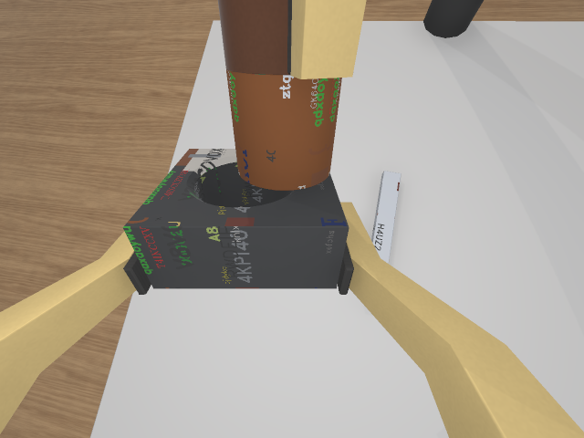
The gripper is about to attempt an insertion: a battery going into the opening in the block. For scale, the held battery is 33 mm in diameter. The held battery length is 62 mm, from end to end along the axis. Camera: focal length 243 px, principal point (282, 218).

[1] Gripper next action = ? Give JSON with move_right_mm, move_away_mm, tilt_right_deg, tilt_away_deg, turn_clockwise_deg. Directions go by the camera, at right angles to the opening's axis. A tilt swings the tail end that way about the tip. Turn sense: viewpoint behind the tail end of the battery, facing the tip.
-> {"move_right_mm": -13.9, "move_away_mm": -3.5, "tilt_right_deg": 0, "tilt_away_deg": 0, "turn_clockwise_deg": 0}
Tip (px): (284, 168)
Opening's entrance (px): (245, 176)
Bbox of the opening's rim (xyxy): [193, 156, 295, 203]
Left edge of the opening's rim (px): (194, 177)
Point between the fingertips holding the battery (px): (288, 67)
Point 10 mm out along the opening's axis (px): (242, 148)
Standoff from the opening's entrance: 0.8 mm
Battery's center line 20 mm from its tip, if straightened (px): (284, 109)
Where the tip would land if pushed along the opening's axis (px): (284, 170)
